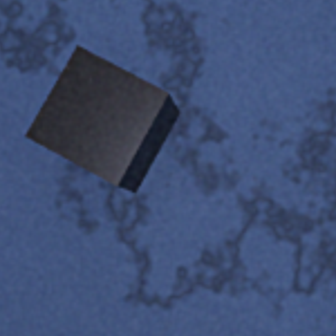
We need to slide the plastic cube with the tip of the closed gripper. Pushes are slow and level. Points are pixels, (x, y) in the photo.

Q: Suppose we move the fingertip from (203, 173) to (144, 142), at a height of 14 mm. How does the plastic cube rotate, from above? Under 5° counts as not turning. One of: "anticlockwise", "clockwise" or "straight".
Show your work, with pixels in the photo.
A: In the photo, it goes mostly left.
The center of mass is at (108, 123). Projected to the push's height, it's at (111, 126).
The push's line passes through the center of mass.
Pushing left, through the center of mass, slides it with almost no turn.
Answer: straight
